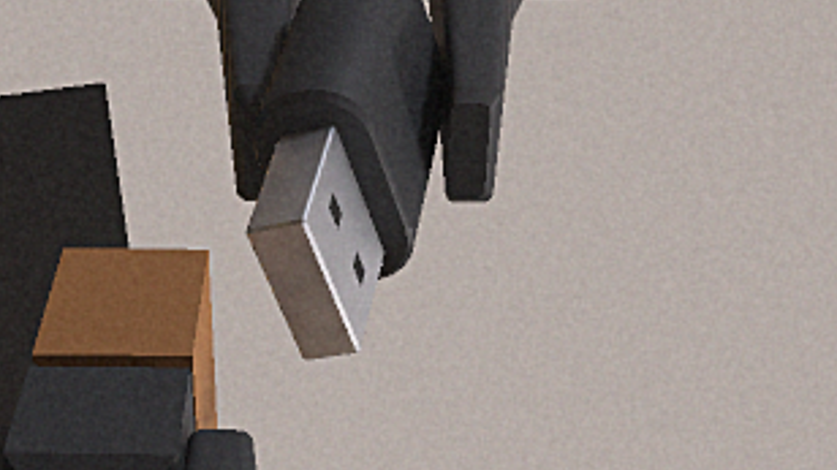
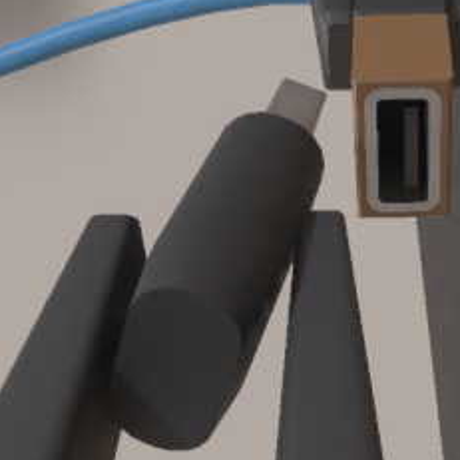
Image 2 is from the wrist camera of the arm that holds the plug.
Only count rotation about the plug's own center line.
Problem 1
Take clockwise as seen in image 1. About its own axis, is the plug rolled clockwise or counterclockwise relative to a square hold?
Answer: counterclockwise
